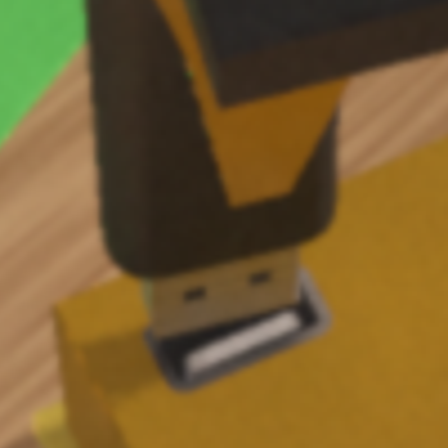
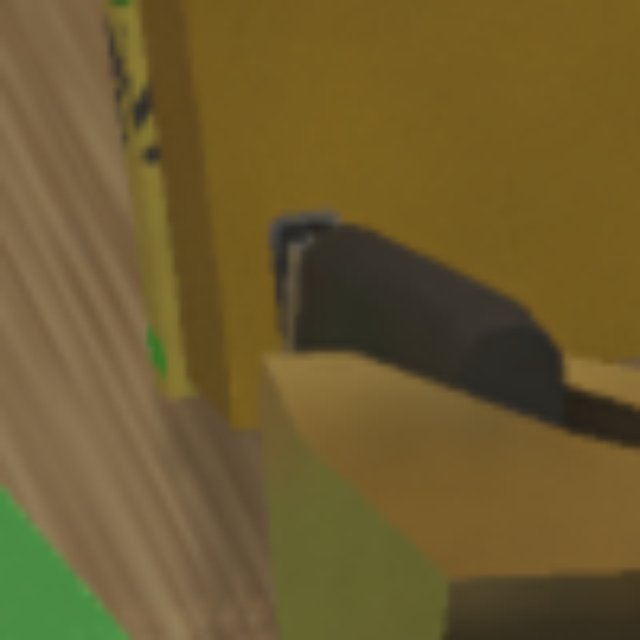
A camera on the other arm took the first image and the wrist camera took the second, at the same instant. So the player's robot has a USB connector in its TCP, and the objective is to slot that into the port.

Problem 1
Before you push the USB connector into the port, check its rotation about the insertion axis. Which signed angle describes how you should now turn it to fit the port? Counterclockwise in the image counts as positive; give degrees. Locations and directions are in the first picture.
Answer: +10°
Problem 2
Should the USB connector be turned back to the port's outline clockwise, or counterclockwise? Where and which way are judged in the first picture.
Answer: counterclockwise
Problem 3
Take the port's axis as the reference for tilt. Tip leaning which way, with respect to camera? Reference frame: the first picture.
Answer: Toward the camera.
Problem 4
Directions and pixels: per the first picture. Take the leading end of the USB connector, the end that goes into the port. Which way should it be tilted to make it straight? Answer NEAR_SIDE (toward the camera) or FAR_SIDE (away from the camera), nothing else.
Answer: FAR_SIDE
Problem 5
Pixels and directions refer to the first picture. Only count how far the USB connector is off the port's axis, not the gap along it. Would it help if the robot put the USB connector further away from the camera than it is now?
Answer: No
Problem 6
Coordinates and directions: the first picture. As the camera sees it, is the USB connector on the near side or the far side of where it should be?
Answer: the far side
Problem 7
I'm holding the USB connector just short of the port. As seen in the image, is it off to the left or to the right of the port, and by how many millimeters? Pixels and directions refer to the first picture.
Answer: To the left, 1.3 mm
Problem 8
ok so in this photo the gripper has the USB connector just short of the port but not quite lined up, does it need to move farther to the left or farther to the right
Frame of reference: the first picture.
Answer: farther to the right
